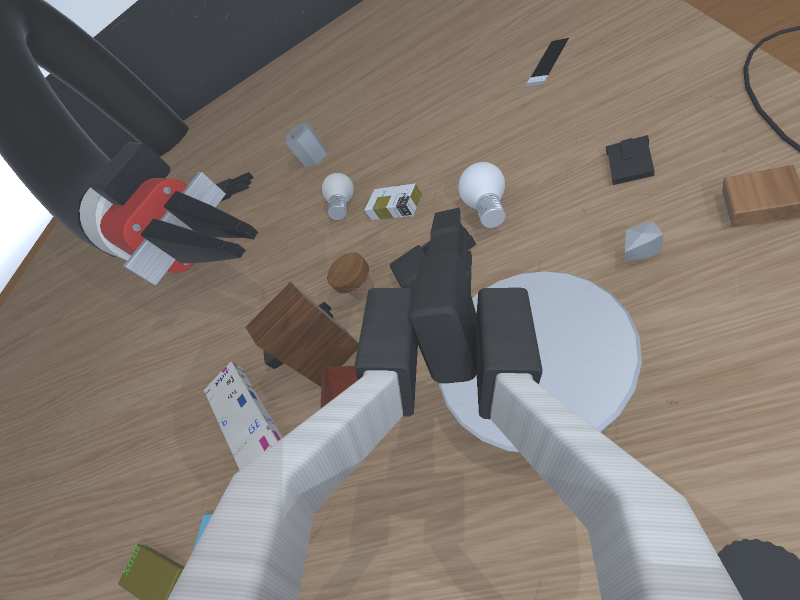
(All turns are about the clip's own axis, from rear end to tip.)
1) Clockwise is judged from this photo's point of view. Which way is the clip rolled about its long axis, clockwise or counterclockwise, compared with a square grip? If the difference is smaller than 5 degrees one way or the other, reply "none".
Counterclockwise
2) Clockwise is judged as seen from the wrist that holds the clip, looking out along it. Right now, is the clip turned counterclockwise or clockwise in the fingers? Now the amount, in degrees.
Counterclockwise, 14 degrees
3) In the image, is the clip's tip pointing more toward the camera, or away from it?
Away
